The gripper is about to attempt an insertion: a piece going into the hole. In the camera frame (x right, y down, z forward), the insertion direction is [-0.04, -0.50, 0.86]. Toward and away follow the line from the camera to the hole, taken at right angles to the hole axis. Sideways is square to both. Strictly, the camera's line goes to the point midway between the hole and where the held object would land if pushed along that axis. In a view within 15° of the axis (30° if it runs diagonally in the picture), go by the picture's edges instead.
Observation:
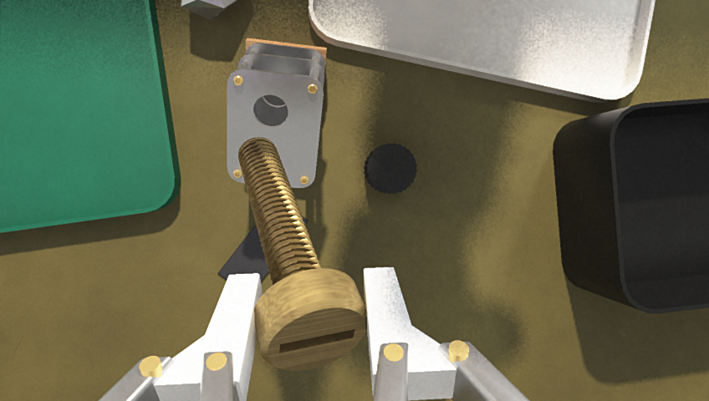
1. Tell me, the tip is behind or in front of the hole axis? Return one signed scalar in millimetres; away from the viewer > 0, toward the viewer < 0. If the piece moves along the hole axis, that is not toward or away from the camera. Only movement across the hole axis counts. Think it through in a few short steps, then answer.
Tip at (257, 152), hole at (270, 111)
Gap along the axis ≈ 46.6 mm
Pushed straight in, it lands at (270, 112)
Its miss has a component of 0.7 px away from the viewer
Scale that way ≈ 1.9 px/mm
Offset = 0.7 / 1.9 = 0.4 mm
Final answer: +0.4

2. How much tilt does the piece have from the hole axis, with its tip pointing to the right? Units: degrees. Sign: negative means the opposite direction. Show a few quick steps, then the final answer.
Tip at (257, 152)
50 mm back along its center line: (284, 237)
If it were straight, that would be at (235, 220)
The difference has a component of 52.4 px to the right
At about 3.15 px/mm, that's 52.4 / 3.15 = 16.6 mm
Its tail end leans asin(16.6 / 50) = 19° that way, so its tip points to the left
Final answer: -19

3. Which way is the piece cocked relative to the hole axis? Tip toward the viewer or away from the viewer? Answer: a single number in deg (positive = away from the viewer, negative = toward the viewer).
-3
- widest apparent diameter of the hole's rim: 36 px
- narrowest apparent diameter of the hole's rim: 32 px
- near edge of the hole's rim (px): (275, 95)
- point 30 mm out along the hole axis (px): (262, 135)
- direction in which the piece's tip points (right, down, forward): [-0.32, -0.62, 0.72]
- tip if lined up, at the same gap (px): (257, 152)
